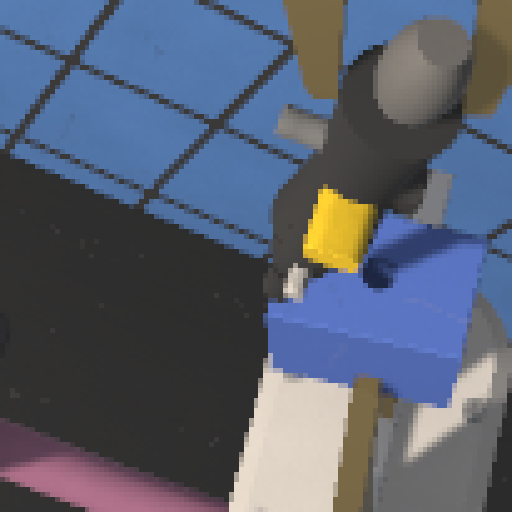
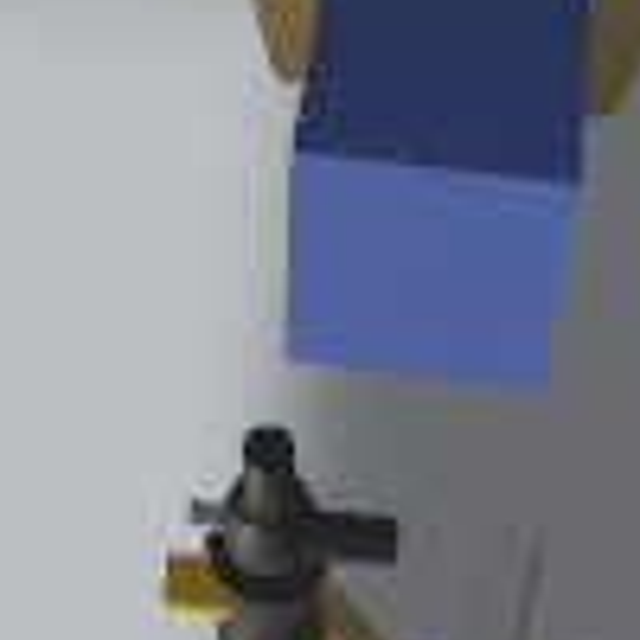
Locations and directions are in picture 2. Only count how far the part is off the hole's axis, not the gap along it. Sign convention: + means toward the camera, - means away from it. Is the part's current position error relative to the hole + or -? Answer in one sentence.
The error is +.
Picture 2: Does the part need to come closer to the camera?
No.
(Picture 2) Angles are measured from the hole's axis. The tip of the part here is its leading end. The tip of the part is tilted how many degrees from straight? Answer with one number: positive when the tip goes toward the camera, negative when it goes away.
+14°
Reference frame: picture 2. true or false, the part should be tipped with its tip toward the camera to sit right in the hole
false
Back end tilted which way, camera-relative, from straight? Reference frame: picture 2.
Away from the camera.
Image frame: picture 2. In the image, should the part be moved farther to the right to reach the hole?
Yes
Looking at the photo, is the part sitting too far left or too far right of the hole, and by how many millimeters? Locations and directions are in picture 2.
Too far left, 11.7 mm
